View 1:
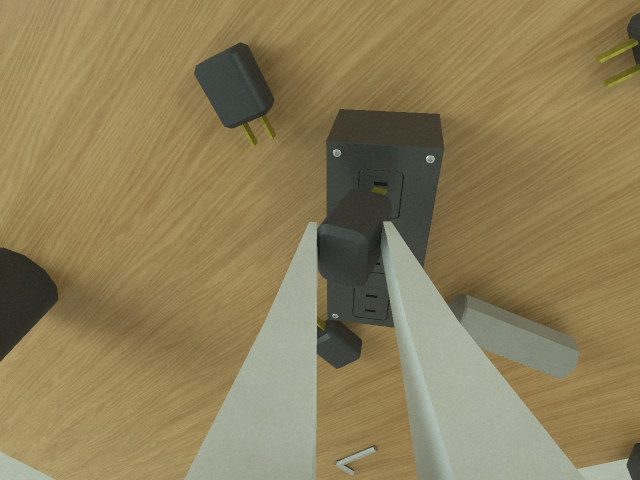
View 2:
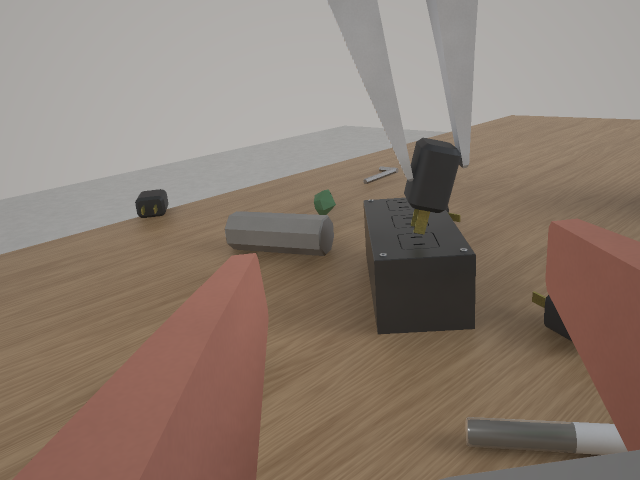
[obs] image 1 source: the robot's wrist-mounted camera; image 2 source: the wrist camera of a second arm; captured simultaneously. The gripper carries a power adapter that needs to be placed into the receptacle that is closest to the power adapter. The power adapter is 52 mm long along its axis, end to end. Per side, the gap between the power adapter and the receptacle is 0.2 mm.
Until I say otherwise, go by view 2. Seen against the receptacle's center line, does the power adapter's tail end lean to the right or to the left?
right
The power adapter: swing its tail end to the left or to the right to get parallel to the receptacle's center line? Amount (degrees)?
14.7° left
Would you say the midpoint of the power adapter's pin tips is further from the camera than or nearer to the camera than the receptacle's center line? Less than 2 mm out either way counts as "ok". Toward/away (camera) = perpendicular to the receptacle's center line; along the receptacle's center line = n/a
ok
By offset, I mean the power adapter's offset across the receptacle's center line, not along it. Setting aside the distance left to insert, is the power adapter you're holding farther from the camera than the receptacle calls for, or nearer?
Nearer
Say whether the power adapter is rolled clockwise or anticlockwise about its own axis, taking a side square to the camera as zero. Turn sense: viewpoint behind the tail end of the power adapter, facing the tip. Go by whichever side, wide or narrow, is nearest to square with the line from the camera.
anticlockwise
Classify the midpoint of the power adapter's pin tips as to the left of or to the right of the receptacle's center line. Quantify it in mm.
0.3 mm left
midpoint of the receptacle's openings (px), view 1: (379, 194)
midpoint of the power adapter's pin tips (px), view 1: (379, 200)
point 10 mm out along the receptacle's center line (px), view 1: (378, 205)
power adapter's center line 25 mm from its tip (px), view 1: (361, 226)
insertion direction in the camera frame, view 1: [0.18, -0.59, 0.79]
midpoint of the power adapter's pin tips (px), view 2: (417, 230)
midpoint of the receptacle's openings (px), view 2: (417, 240)
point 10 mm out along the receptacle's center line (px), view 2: (417, 224)
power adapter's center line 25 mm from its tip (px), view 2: (427, 189)
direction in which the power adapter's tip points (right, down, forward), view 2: [-0.18, 0.93, 0.33]
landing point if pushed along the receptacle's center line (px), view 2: (417, 241)
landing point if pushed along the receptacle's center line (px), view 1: (380, 193)
